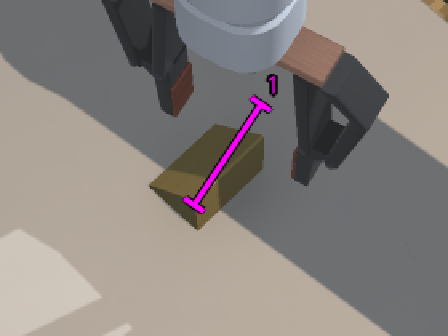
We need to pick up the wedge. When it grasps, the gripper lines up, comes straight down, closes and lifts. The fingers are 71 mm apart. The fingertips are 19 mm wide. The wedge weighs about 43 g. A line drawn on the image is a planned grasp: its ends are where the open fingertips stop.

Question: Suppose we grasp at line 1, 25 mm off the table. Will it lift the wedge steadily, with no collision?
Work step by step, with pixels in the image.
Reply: Open fingertips: (194, 204) and (260, 104)
Way in: a finger hits the wedge at (200, 197).
Answer: No.
